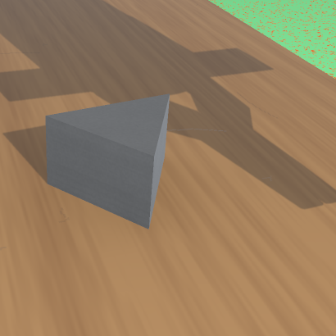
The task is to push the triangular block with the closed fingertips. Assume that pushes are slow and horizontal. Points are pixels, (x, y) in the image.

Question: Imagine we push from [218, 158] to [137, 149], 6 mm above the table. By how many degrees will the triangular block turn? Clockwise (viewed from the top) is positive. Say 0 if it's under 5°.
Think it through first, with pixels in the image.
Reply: In the image, it goes mostly left.
The center of mass is at [122, 154]. Projected to the push's height, it's at [121, 171].
The push's line passes above the center of mass.
Pushing left, above the center of mass, turns it counterclockwise.
Answer: -41
